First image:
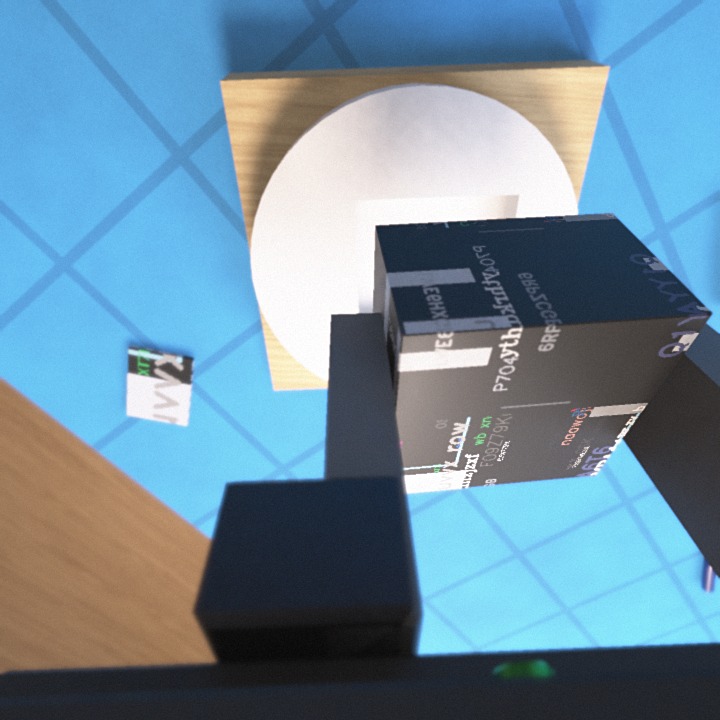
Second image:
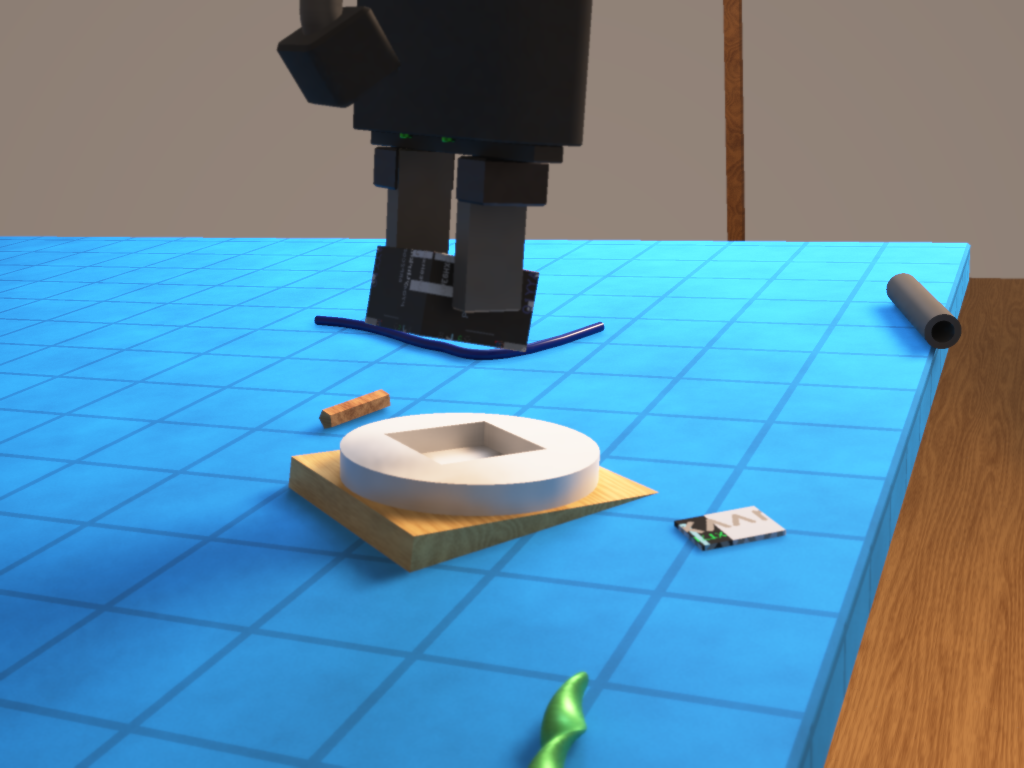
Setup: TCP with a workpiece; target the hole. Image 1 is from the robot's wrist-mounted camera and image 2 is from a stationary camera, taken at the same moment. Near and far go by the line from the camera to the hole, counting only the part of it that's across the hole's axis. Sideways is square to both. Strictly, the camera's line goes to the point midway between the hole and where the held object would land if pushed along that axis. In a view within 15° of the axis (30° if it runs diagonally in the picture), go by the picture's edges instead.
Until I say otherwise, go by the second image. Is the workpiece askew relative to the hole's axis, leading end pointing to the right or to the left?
Left

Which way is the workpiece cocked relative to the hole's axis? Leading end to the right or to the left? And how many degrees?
Left, 8°

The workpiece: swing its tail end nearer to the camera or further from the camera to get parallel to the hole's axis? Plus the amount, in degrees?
Nearer, 9°

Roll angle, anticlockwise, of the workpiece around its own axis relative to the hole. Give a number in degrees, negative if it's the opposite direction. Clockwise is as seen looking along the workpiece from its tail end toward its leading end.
-1

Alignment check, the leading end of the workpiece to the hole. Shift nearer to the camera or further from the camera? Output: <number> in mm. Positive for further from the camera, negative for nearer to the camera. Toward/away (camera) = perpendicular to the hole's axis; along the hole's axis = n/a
2.9
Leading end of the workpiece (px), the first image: [473, 312]
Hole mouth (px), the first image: [432, 274]
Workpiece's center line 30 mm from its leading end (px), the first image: [518, 416]
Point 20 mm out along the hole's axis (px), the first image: [443, 303]
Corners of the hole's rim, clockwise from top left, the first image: [354, 200], [519, 194], [496, 336], [359, 342]
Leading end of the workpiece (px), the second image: [444, 337]
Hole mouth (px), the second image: [464, 441]
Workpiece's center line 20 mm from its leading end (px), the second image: [452, 286]
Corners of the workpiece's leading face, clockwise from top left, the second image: [364, 323], [465, 338], [525, 352], [419, 336]
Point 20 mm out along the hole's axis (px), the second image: [465, 392]
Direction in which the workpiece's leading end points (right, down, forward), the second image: [-0.17, 0.98, 0.06]
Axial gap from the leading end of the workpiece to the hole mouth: 42.8 mm
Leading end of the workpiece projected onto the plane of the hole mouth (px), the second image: [441, 442]
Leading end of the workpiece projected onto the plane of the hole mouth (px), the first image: [440, 246]
